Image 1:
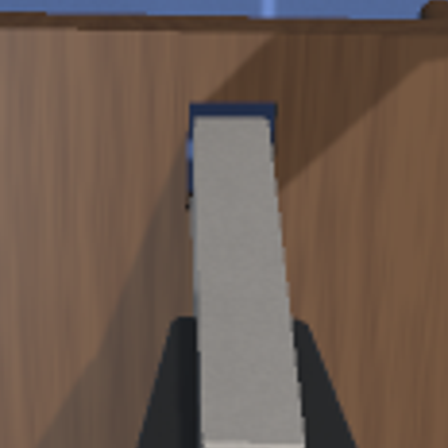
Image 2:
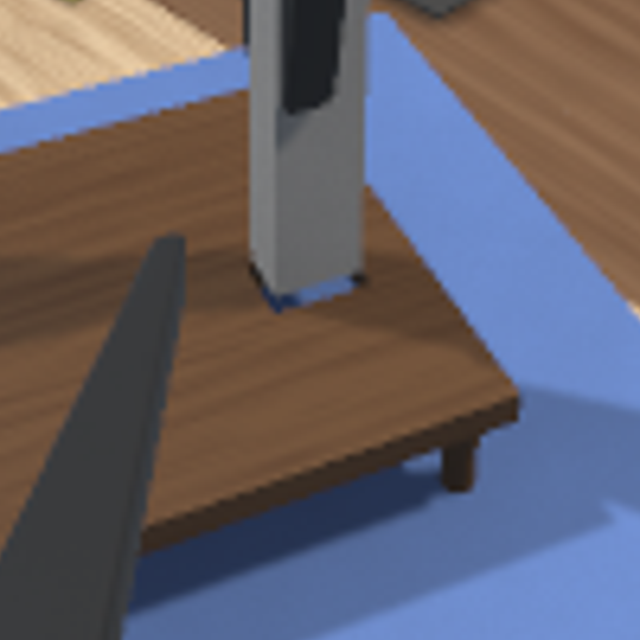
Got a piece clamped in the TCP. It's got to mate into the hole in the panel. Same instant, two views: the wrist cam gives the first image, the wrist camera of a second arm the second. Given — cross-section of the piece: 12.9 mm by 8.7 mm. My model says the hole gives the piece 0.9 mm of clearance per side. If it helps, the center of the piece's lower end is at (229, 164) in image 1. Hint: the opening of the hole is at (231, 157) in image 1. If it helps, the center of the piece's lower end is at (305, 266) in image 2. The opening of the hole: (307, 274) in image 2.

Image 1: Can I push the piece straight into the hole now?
Yes. It's lined up and straight, so slide it straight in.
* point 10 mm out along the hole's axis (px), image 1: (234, 198)
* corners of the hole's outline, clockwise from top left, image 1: (189, 101), (277, 103), (272, 212), (186, 210)
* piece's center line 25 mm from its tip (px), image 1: (236, 276)
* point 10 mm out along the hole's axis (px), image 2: (308, 220)
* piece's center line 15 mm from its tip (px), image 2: (306, 183)
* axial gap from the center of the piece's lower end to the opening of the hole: 1 mm
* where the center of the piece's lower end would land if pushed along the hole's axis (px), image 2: (305, 274)
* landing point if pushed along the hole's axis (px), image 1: (229, 159)
